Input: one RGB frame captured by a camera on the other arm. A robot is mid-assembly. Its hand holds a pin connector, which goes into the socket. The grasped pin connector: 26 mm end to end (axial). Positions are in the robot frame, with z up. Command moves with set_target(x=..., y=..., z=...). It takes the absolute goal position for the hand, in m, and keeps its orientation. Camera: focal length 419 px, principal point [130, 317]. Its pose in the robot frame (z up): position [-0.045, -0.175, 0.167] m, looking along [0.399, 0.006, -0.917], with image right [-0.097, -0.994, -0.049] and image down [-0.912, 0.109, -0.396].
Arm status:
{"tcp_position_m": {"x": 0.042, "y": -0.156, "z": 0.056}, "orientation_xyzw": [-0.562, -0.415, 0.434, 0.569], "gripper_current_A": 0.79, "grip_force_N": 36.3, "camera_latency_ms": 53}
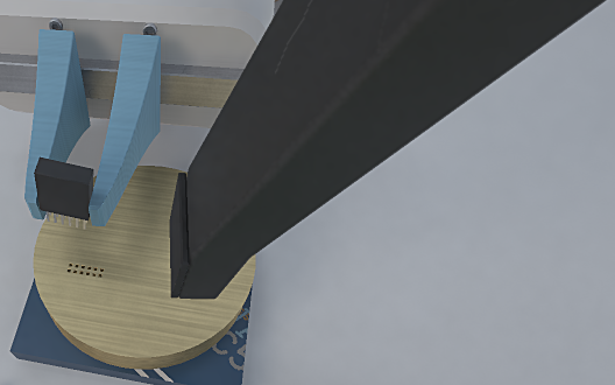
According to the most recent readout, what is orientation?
[-0.562, -0.415, 0.434, 0.569]
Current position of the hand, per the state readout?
{"x": 0.042, "y": -0.156, "z": 0.056}
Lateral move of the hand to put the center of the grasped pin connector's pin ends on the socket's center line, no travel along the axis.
set_target(x=0.035, y=-0.159, z=0.056)
